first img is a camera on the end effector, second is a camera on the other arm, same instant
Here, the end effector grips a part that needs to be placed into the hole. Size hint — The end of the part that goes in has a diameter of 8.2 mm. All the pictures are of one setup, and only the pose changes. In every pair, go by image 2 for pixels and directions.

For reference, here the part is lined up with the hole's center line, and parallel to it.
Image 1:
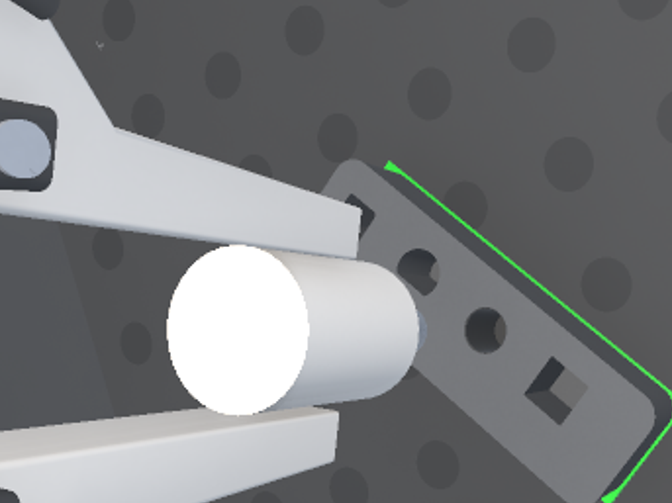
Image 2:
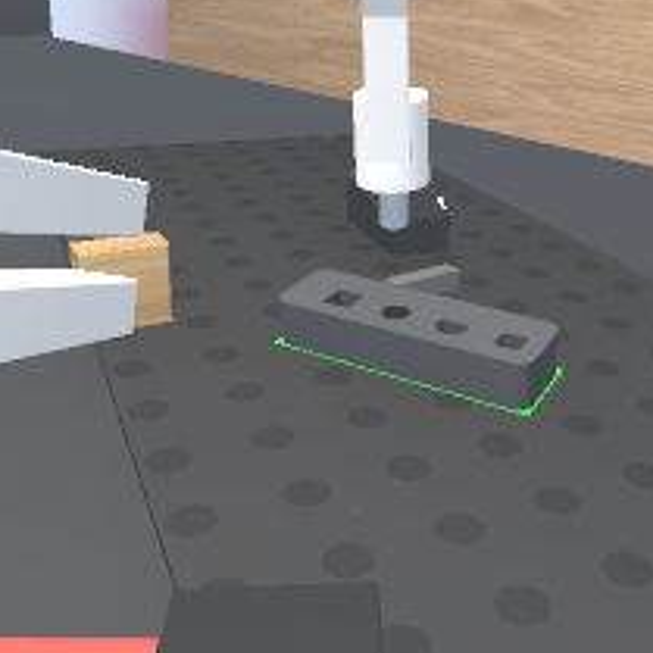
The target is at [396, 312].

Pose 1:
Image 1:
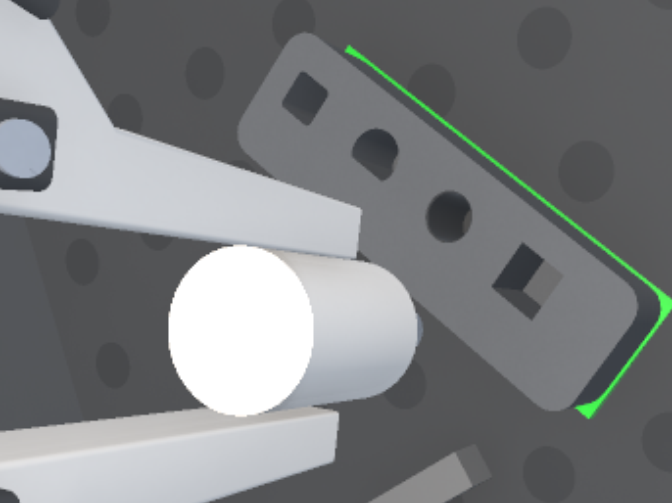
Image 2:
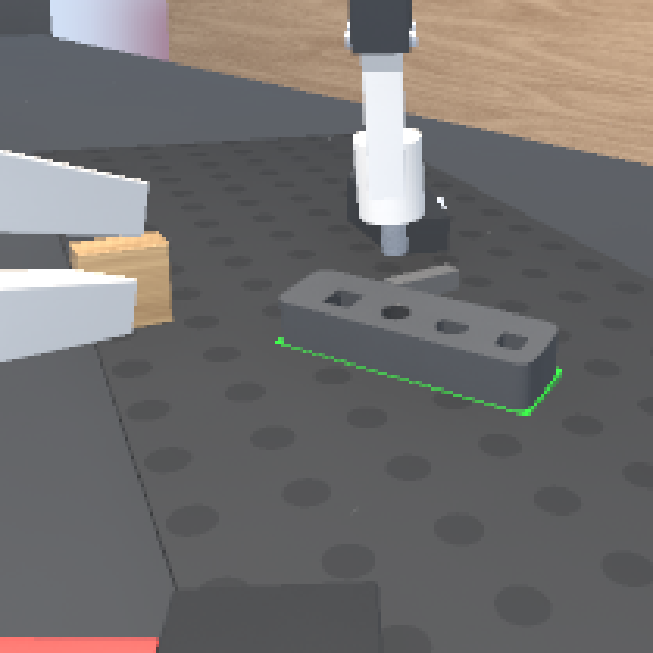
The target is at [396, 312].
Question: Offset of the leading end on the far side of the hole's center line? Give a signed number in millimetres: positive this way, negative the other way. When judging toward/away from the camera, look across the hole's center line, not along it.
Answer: 20.5
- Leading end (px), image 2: [395, 251]
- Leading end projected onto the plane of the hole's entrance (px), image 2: [396, 282]

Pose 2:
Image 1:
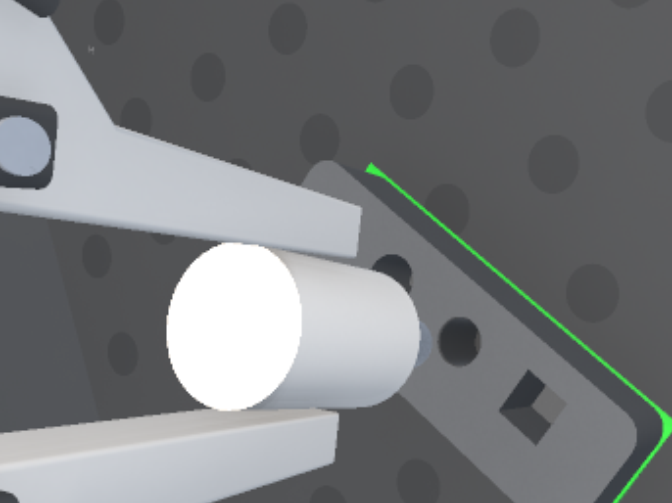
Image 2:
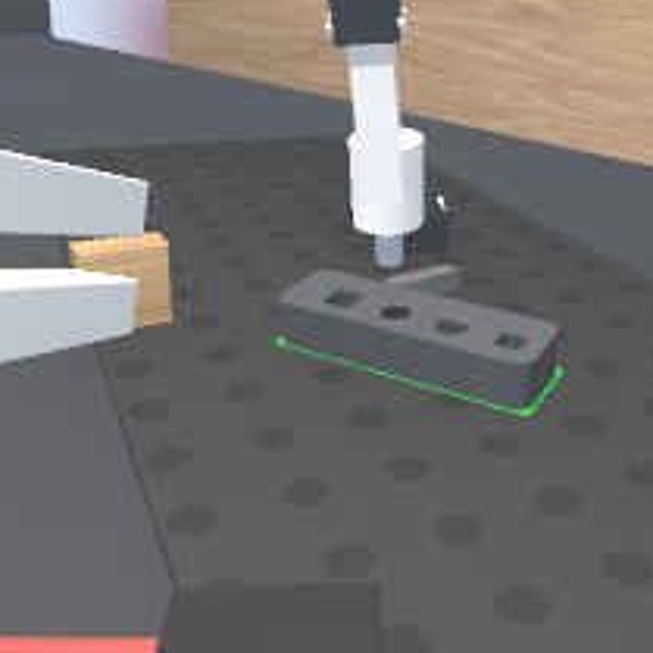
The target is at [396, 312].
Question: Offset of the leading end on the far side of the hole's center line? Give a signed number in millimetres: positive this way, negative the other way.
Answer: 0.3
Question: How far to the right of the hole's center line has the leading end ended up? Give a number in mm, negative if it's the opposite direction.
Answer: -1.5
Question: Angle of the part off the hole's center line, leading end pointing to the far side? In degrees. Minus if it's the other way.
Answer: 3
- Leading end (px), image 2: [389, 260]
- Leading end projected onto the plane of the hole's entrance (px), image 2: [391, 311]

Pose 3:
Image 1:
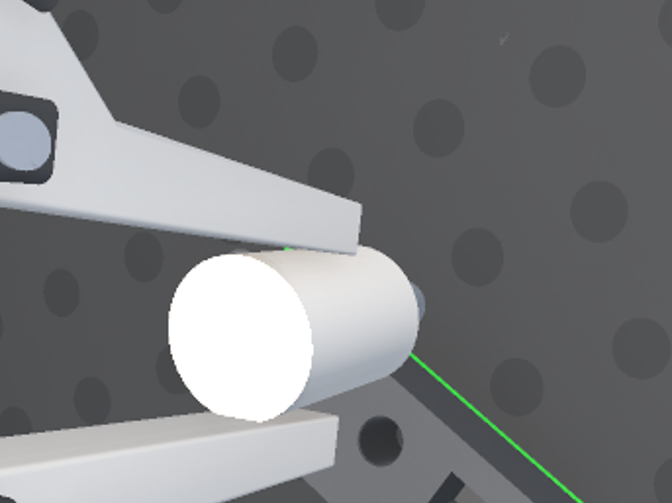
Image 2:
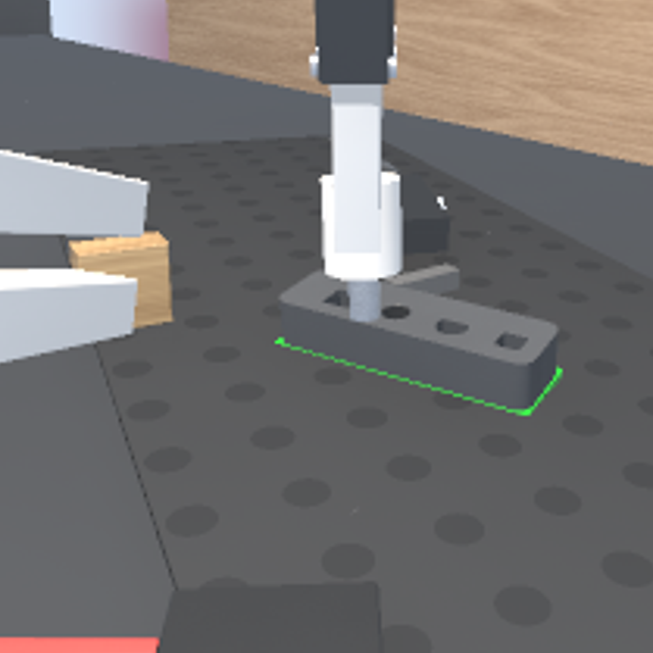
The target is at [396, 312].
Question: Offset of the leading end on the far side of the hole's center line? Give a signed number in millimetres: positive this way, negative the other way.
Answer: -25.8
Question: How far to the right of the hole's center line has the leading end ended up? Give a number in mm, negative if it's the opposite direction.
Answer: -9.2
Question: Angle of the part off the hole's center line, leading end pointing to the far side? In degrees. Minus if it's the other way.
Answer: -10
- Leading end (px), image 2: [364, 317]
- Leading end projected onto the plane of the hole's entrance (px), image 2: [366, 356]

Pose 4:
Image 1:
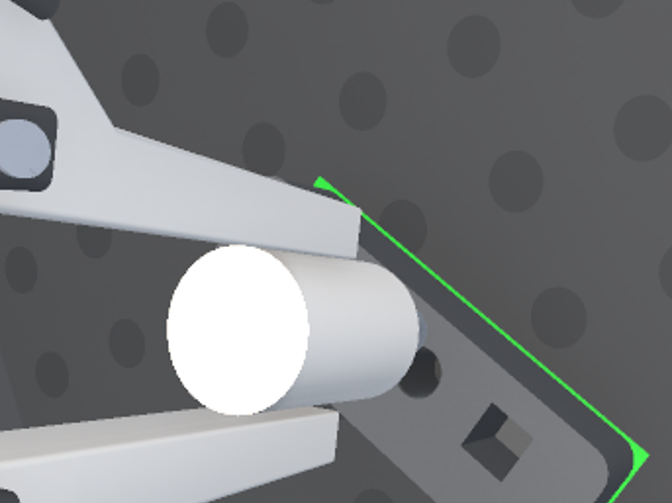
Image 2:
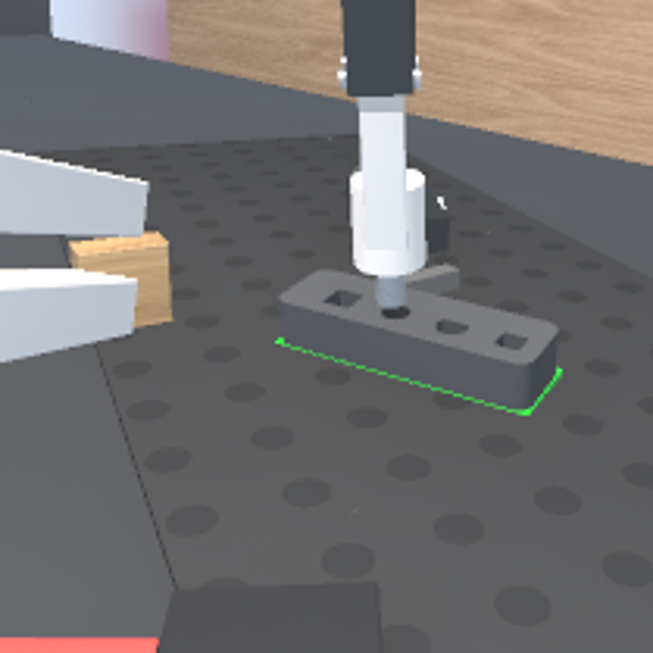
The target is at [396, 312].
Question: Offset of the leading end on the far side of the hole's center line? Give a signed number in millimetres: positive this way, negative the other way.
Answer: -7.6
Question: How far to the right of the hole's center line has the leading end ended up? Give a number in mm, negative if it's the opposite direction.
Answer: -1.4
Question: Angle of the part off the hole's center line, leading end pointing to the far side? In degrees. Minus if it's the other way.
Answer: 0
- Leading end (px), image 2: [391, 302]
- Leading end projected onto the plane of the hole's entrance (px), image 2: [391, 324]

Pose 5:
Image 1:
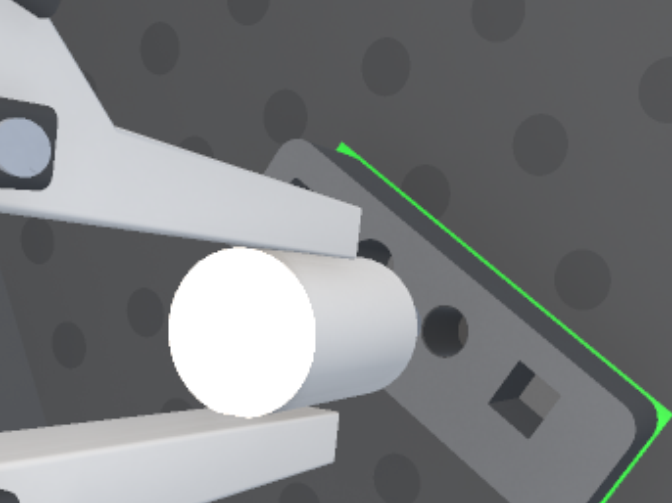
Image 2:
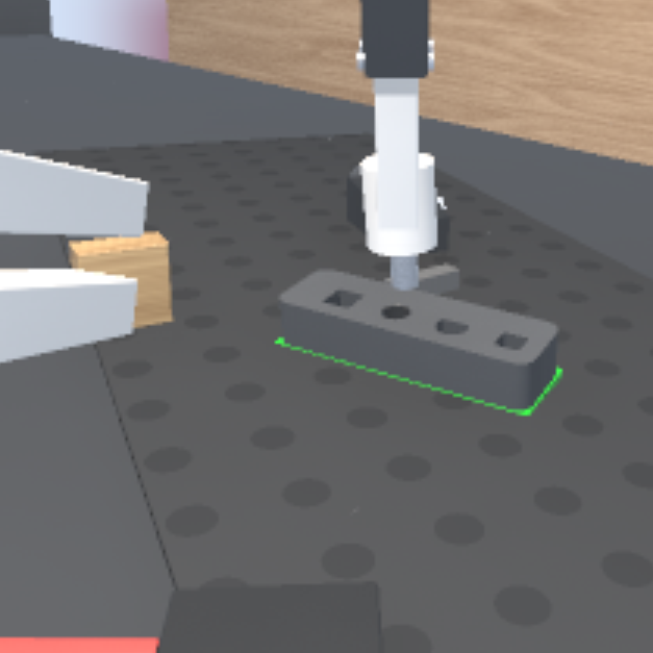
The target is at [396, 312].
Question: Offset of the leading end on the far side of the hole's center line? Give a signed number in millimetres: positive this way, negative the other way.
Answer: -1.1
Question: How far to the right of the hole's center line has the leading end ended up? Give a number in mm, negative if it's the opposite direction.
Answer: 3.0
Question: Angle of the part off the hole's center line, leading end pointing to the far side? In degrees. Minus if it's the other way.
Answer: -2
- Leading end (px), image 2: [405, 284]
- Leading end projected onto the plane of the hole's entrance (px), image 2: [406, 313]
